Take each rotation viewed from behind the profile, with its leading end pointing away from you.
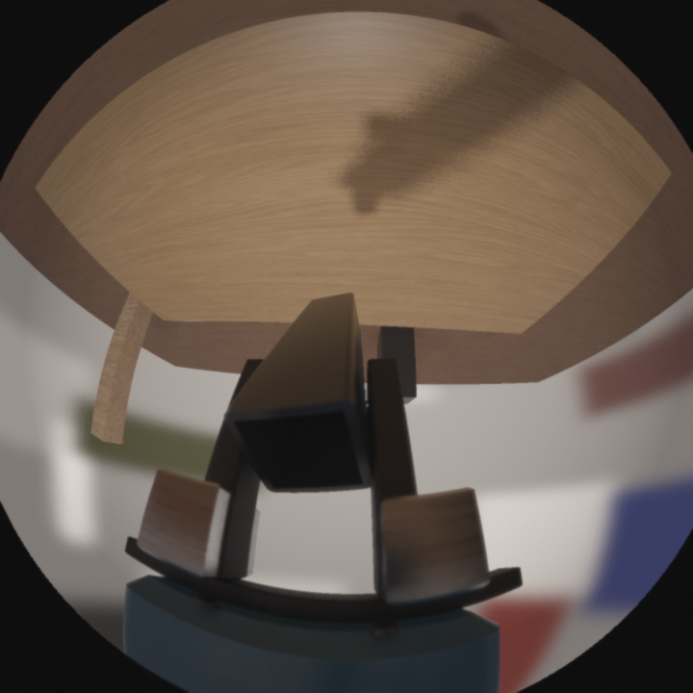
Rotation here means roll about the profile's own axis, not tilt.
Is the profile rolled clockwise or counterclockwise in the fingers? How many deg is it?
10° counterclockwise
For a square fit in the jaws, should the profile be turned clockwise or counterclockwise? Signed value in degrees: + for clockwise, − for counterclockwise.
10
